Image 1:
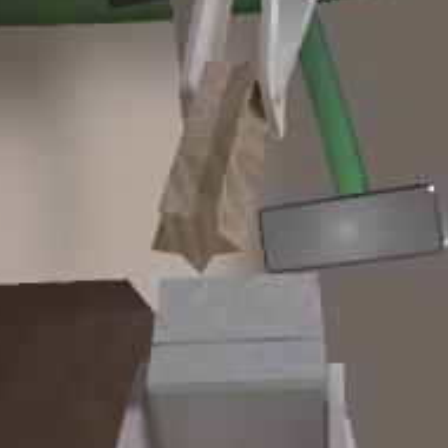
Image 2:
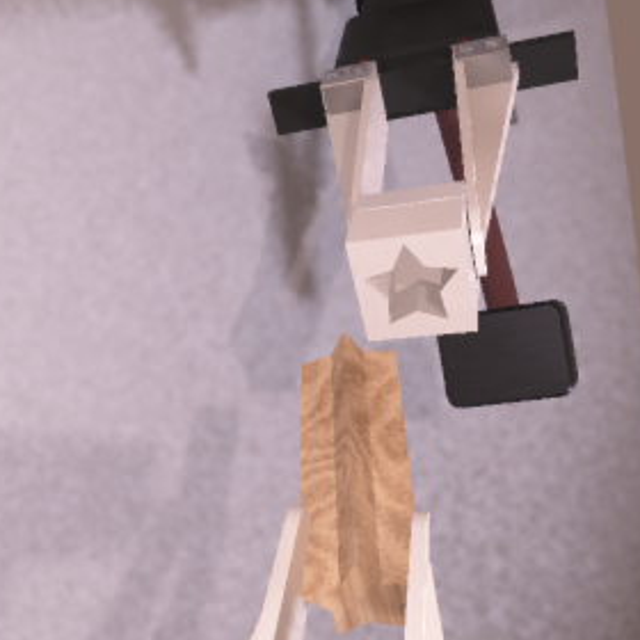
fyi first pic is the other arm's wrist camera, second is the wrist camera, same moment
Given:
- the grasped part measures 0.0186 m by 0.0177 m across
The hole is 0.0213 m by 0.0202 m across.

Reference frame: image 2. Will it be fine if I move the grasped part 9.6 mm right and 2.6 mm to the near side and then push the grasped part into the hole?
No. Swing the grasped part's tail end 10 degrees left and 4 degrees to the near side, pivoting on its tip. Turn it 3 degrees counterclockwise, as seen from its tail end. Then make that move, and push it straight in.
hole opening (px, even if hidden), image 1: [244, 337]
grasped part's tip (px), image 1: [193, 239]
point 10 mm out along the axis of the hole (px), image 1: [244, 298]
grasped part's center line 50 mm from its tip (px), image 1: [233, 92]
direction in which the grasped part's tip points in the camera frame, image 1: [-0.19, 0.63, -0.76]
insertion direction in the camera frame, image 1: [-0.06, 0.52, -0.85]
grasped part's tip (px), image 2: [350, 369]
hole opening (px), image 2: [412, 287]
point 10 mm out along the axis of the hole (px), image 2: [408, 312]
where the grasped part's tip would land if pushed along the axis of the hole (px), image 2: [367, 290]
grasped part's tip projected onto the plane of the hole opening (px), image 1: [185, 343]

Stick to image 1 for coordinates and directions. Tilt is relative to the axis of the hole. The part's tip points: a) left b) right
a

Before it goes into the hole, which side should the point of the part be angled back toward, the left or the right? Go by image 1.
It should be angled back toward the right.
